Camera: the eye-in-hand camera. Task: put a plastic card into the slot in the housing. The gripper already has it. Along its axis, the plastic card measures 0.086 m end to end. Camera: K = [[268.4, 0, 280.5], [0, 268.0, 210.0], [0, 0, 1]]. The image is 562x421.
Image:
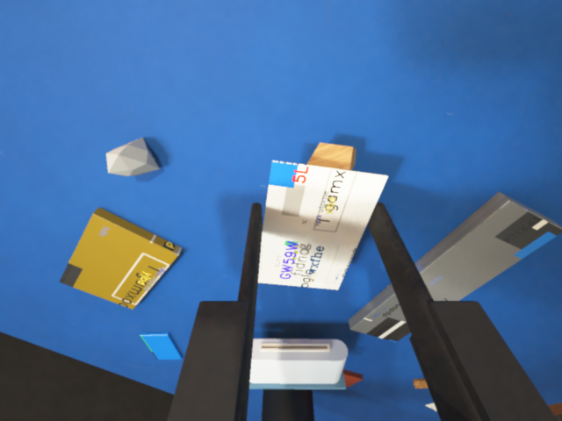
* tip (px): (297,285)
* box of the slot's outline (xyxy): [261, 345, 328, 348]
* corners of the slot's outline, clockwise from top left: (261,345), (327,345), (328,348), (261,348)
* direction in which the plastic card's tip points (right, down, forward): [-0.14, 0.79, 0.60]
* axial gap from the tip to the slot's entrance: 84 mm
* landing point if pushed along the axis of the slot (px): (293,348)

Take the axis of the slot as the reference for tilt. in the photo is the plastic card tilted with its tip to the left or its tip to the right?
left

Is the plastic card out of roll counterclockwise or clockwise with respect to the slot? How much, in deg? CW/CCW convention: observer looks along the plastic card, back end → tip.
0 deg

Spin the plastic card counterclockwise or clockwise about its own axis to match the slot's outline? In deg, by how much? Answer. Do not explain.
0 deg
